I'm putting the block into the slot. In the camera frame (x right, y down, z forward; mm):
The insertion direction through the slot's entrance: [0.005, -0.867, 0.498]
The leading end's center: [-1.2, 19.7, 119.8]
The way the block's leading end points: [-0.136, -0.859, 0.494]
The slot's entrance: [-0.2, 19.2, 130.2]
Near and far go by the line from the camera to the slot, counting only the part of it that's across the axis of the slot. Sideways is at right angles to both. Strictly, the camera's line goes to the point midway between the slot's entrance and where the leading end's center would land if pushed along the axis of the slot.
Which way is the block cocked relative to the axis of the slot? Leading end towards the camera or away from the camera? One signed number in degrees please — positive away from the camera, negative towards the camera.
0.1

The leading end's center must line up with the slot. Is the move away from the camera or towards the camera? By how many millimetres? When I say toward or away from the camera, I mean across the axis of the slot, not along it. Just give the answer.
9 mm away

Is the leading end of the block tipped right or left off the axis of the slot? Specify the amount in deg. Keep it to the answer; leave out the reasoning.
8.1° left

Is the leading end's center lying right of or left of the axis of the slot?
Left
